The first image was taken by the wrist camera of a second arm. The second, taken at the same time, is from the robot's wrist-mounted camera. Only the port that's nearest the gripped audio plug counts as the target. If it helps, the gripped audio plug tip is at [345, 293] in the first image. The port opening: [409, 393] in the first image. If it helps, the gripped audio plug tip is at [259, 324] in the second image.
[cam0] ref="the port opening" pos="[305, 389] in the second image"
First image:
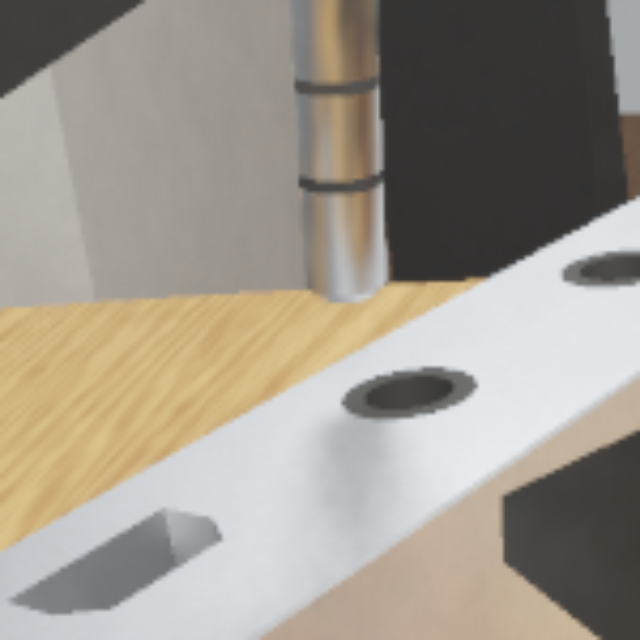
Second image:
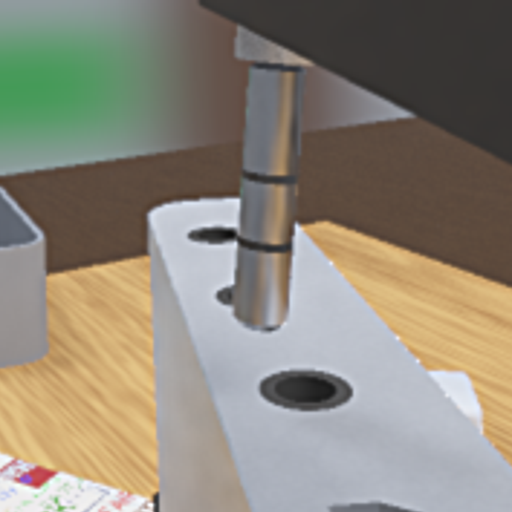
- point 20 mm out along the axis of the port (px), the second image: [298, 214]
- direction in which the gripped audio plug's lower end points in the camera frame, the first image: [0.01, 0.90, 0.44]
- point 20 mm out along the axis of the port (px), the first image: [372, 141]
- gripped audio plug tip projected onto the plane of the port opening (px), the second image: [261, 392]

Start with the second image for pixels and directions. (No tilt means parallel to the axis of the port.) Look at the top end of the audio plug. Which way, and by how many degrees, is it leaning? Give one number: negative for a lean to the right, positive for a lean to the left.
-6°

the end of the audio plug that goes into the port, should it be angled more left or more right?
right

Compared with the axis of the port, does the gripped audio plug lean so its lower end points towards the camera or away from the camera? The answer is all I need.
towards

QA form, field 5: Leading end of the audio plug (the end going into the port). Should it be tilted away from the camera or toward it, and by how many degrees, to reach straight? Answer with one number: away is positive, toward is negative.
3°

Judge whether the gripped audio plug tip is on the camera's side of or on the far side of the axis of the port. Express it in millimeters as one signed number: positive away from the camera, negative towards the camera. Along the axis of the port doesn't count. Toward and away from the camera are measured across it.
-0.9

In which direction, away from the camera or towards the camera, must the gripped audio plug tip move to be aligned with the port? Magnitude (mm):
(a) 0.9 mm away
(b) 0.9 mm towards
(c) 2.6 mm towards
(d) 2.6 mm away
a

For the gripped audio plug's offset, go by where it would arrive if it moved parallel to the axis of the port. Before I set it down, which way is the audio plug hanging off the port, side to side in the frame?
Left

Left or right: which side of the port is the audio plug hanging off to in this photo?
left
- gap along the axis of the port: 7.7 mm
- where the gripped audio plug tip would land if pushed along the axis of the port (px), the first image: [360, 385]
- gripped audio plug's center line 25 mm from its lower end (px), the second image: [275, 104]
